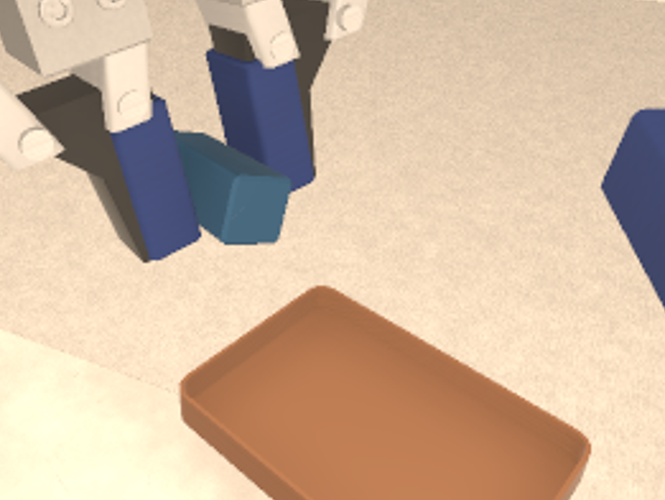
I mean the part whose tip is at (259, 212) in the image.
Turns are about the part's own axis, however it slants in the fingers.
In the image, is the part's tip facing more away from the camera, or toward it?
Toward
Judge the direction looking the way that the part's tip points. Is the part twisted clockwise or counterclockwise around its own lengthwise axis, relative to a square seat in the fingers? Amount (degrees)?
Counterclockwise, 27.6 degrees
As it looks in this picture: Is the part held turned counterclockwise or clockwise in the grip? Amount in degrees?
Clockwise, 27.6 degrees
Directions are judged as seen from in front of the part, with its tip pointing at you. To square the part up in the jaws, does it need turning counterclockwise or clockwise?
Counterclockwise
